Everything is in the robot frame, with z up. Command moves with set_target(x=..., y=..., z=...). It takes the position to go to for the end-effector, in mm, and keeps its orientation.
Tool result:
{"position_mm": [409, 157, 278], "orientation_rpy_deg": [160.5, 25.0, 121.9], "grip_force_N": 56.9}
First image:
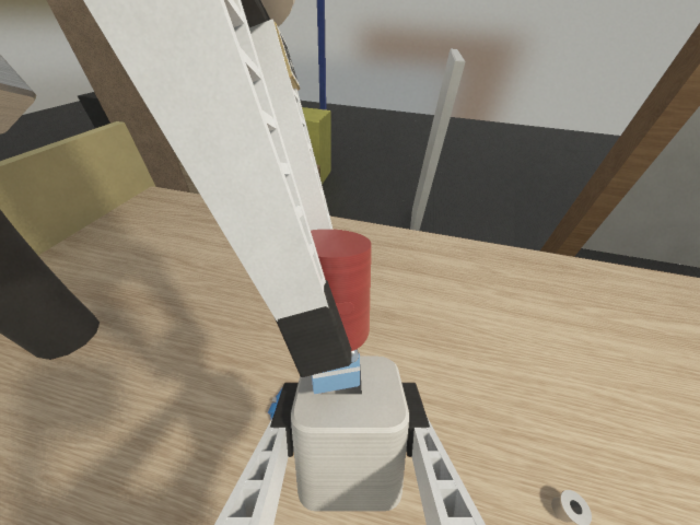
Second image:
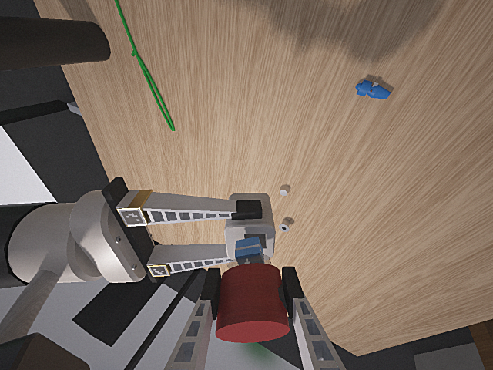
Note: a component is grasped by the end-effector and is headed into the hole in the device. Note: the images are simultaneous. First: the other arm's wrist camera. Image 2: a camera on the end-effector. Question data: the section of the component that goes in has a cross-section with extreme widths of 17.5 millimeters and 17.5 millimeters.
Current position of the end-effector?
[409, 157, 278]
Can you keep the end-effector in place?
set_target(x=409, y=157, z=278)
